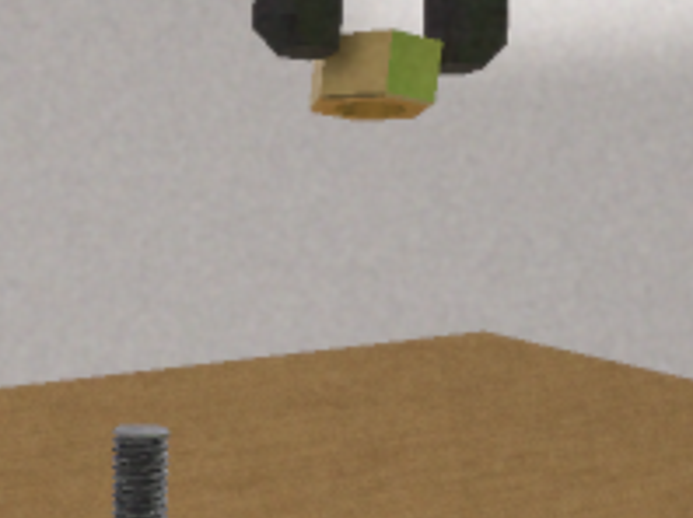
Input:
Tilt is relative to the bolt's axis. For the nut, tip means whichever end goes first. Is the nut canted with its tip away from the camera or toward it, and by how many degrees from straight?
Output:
Tip toward the camera, 3°
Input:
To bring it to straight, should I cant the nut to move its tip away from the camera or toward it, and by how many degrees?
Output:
Tip away from the camera, 3°
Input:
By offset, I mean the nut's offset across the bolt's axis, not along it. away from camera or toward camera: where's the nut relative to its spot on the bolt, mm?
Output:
toward camera, 5.3 mm
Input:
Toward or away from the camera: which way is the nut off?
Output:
Toward the camera
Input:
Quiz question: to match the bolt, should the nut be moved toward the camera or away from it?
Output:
Away from it
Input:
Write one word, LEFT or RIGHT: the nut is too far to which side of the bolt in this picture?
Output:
RIGHT
